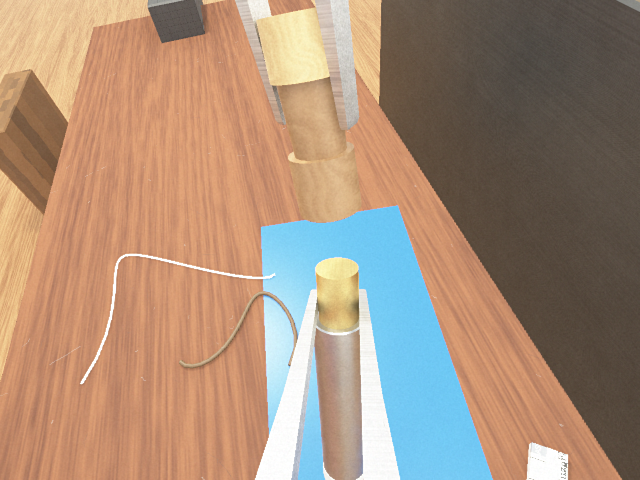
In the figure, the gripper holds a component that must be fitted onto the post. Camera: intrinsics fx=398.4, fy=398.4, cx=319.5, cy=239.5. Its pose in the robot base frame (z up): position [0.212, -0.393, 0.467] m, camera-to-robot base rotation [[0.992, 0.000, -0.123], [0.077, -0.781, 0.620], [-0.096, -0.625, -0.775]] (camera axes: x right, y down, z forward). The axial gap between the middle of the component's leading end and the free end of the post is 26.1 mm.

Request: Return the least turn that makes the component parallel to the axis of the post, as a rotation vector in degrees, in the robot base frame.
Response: [-4, 6, -3]
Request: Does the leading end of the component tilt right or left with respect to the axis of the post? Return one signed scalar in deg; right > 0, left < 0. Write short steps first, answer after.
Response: Leading end at (330, 208)
50 mm back along its center line: (306, 72)
If it were straight, that would be at (324, 69)
The difference has a component of 17.6 px left
At about 3.01 px/mm, that's 17.6 / 3.01 = 5.8 mm
Its back end leans asin(5.8 / 50) = 7° that way, so its leading end points right
Answer: 7
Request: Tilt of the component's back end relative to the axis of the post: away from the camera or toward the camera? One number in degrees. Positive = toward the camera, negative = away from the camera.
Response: 3
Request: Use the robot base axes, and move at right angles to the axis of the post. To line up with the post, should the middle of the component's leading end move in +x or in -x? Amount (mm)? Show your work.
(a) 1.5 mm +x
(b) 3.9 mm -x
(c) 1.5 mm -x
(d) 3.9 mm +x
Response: Move right ≈ 1.4 mm, along [1.00, 0.09, -0.04]
Move away from the camera ≈ -1.1 mm, along [-0.10, 0.90, -0.42]
x: 1.4 × 1.0 + -1.1 × -0.1 = 1.5 mm
Answer: a
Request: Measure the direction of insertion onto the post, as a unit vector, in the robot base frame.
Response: [0.00, -0.42, -0.91]
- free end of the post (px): (336, 268)
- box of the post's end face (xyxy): [315, 257, 358, 279]
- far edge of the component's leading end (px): (330, 196)
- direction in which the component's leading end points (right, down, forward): [0.17, 0.86, 0.48]
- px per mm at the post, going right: 2.4
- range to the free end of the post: 16.6 cm
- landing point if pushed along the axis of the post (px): (333, 266)
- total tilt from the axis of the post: 7°
